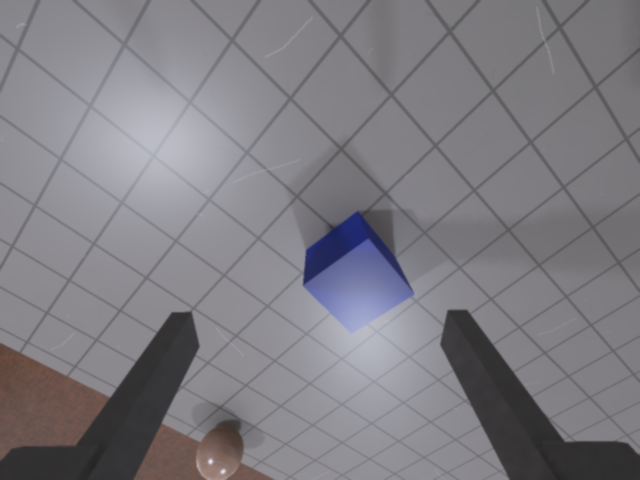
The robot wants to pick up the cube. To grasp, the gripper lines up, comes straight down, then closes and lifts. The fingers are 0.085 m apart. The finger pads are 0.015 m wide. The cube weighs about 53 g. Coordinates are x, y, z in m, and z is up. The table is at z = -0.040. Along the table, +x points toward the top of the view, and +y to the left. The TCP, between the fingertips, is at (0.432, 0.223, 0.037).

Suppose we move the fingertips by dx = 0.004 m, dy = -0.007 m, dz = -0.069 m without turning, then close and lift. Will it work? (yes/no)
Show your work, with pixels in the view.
Open fingertips: (256, 236) and (408, 235)
Their height above the table: 0.008 m
Way in: clear.
The fingers overlap it by 0.031 m from their tips.
They meet a corner or a slope.
That's too steep for friction to hold.
Answer: no
